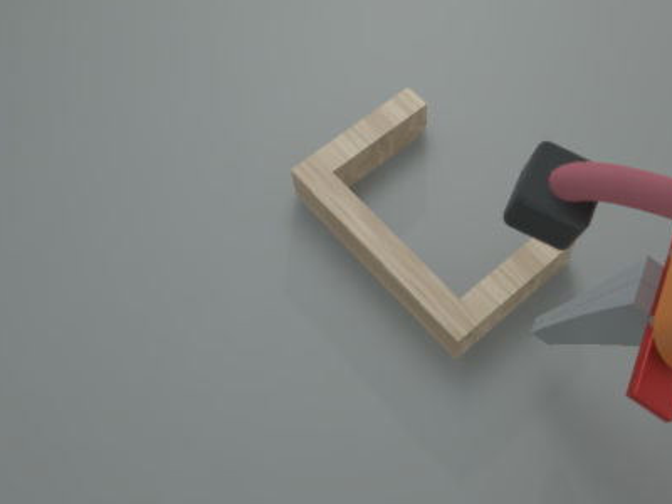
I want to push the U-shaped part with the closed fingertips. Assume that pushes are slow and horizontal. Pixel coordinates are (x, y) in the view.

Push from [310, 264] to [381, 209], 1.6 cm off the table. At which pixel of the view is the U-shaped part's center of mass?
[413, 229]

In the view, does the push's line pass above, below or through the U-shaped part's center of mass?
Above it

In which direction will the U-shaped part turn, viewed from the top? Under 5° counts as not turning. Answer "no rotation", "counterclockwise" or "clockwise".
clockwise
